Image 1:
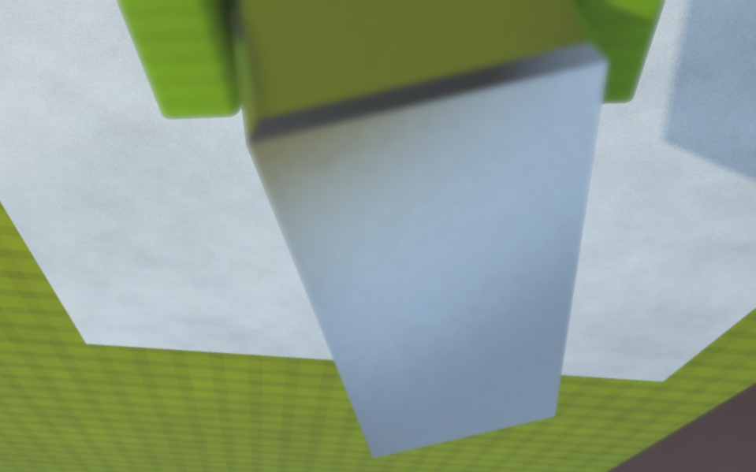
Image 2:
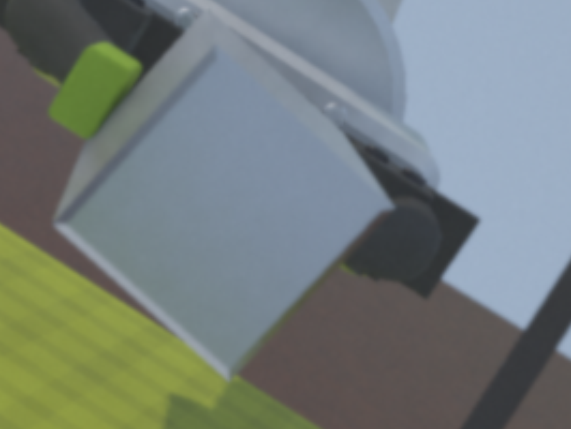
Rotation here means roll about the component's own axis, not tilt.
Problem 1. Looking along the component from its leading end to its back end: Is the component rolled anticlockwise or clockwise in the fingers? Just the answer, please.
clockwise
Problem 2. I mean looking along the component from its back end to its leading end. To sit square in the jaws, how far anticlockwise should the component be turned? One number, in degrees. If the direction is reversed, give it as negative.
-10
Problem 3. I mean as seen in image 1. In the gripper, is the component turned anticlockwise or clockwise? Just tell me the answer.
anticlockwise
